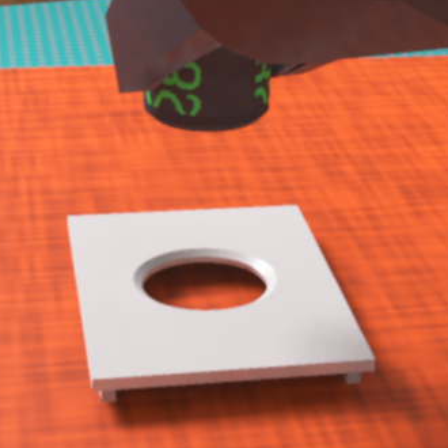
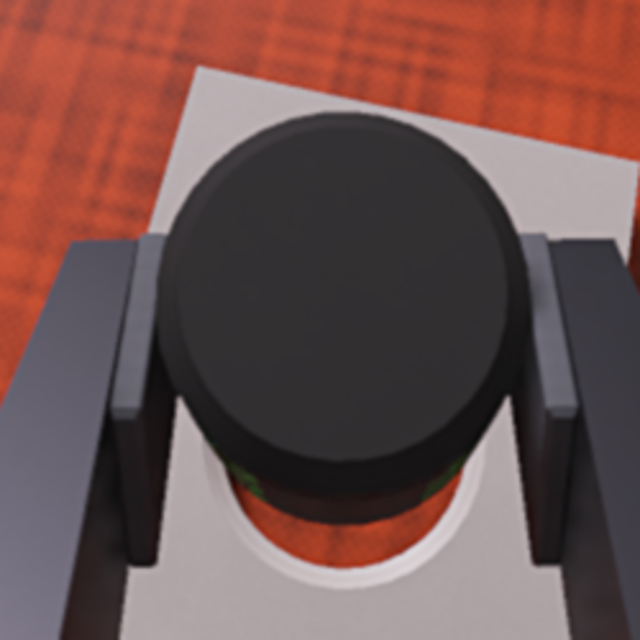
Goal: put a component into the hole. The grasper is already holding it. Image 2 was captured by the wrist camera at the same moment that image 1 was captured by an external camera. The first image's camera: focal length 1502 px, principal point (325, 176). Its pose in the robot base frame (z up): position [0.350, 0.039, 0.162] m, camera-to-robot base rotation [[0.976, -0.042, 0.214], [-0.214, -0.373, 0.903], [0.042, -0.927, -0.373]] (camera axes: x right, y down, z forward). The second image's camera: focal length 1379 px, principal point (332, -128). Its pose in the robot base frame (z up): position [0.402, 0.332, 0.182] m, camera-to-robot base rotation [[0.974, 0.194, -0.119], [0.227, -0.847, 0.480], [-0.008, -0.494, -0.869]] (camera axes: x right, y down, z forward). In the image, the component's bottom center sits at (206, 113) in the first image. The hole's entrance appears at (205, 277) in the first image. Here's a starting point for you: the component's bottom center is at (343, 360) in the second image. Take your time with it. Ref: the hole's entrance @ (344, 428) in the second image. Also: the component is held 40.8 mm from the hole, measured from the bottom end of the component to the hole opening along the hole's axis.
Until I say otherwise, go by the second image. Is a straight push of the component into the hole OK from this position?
Yes. It's lined up and straight, so push it straight in.
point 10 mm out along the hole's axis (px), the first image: (205, 239)
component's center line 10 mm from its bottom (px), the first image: (206, 71)
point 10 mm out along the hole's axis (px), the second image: (344, 416)
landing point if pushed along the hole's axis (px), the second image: (344, 424)
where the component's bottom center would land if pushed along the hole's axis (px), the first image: (204, 277)
